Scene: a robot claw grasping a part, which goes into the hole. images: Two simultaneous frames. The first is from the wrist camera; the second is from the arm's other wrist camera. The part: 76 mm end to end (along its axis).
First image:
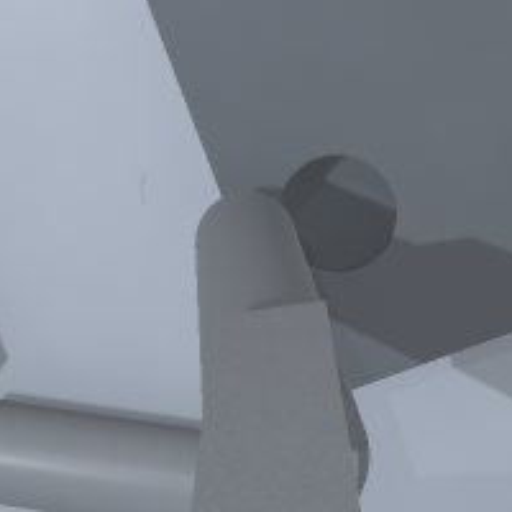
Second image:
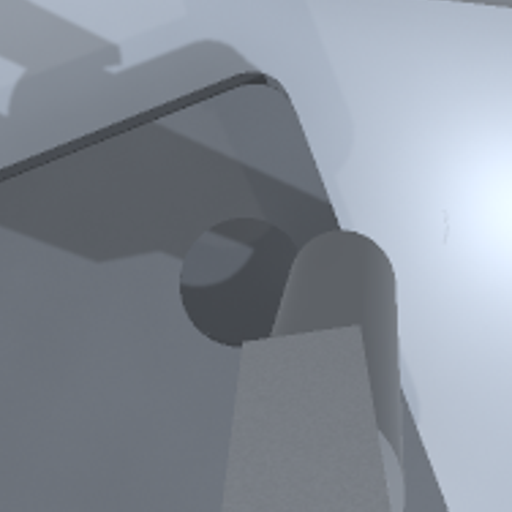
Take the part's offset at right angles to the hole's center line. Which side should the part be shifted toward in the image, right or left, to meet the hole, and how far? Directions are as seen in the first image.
Right, 19.0 mm
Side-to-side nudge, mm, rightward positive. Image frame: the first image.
19.0 mm
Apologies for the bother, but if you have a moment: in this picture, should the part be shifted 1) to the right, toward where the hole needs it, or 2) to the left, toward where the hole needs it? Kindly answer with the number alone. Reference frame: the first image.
1
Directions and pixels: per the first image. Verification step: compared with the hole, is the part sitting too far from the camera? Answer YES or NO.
YES
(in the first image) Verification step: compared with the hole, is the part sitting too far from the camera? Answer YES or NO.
YES
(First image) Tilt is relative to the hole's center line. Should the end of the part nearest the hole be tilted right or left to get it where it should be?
right
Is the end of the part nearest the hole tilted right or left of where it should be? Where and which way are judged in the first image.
left
